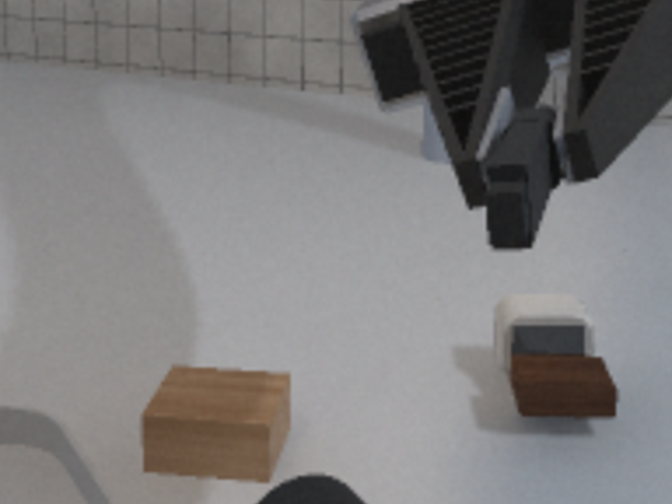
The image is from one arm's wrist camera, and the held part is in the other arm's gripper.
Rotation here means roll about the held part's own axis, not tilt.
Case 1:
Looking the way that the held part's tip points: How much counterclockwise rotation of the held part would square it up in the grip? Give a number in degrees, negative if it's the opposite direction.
-12
